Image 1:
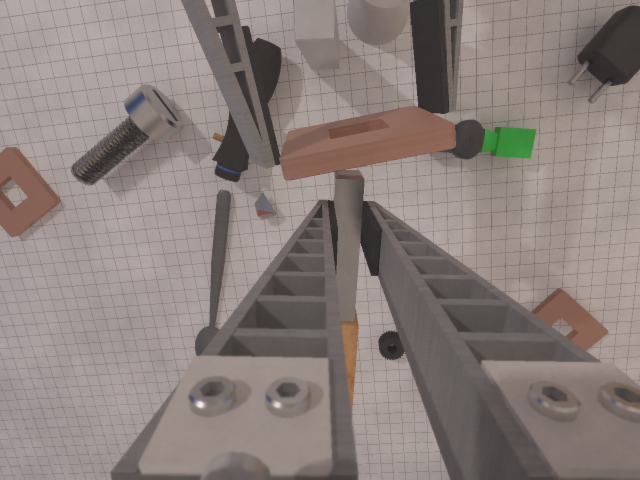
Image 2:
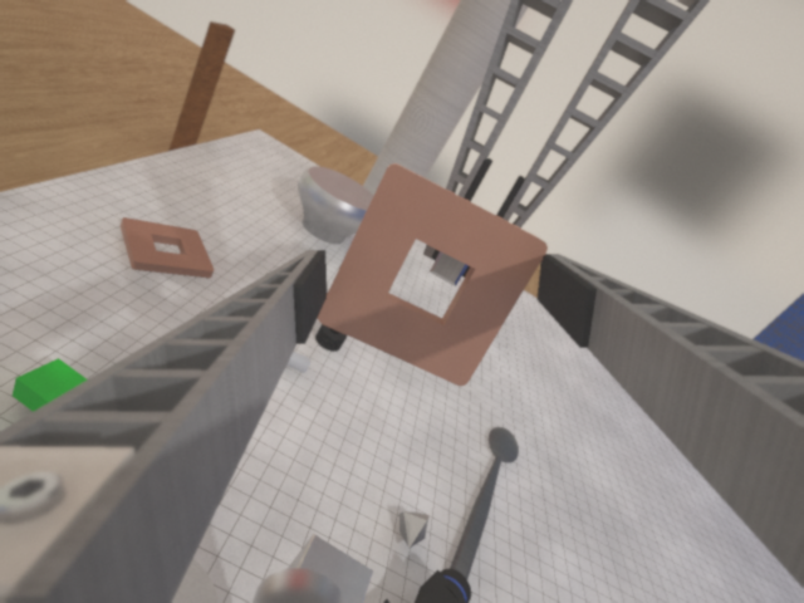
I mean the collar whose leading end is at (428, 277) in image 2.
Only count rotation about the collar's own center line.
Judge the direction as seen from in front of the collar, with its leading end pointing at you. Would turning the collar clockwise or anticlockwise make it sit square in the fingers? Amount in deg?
Clockwise, 25.7°
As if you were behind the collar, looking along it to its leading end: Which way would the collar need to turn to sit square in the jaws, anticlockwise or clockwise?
Anticlockwise
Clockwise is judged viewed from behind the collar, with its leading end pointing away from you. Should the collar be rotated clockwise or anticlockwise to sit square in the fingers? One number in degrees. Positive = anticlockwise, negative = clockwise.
25.7
